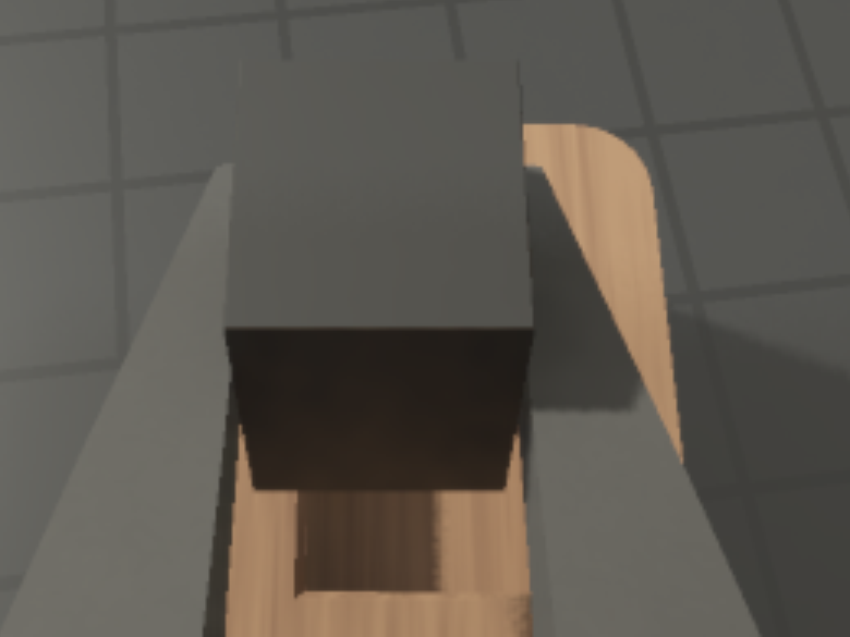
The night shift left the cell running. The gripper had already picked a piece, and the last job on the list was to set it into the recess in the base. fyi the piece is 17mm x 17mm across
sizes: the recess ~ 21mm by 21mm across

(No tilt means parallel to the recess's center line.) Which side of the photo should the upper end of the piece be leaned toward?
The right.

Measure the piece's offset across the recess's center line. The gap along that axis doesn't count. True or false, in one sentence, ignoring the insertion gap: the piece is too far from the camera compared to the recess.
False, it is not too far from the camera.

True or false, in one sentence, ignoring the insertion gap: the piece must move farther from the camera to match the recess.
True, it must move farther from the camera.

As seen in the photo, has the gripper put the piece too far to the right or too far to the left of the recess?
It has put it too far to the left.

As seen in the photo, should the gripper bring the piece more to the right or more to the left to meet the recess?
It should bring it more to the right.
